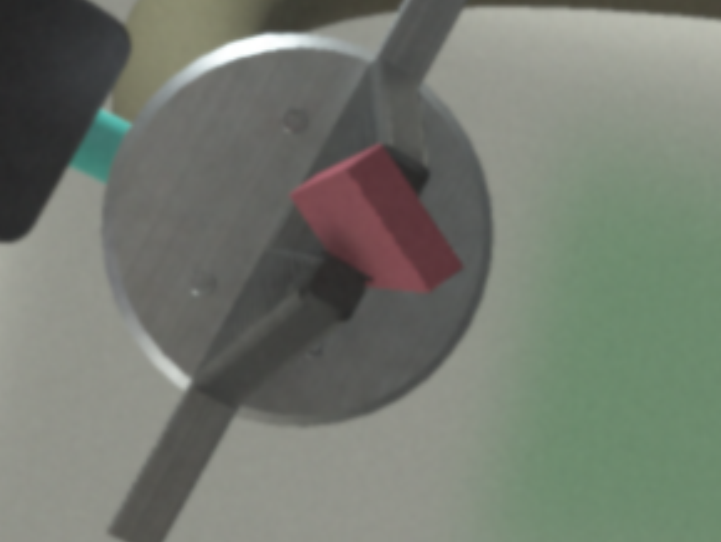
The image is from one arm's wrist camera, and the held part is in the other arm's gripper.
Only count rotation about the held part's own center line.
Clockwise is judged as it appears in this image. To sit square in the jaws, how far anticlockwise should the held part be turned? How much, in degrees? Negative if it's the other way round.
26

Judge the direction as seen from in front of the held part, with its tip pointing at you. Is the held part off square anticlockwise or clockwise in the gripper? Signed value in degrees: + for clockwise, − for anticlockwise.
26

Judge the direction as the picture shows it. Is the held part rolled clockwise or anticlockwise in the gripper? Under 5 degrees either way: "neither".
clockwise

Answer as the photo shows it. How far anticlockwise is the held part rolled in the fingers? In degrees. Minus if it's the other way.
-26
